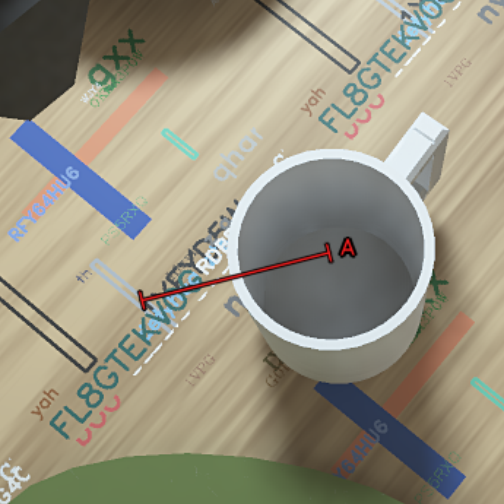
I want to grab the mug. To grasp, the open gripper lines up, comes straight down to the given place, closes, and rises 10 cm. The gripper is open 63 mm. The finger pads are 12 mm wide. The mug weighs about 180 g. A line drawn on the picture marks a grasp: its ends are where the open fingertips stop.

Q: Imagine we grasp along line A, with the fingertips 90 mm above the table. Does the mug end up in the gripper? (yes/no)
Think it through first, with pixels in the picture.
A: Open fingertips: (142, 300) and (328, 252)
Way in: clear.
Between the pads: nothing. They close 3 mm short of it.
Answer: no
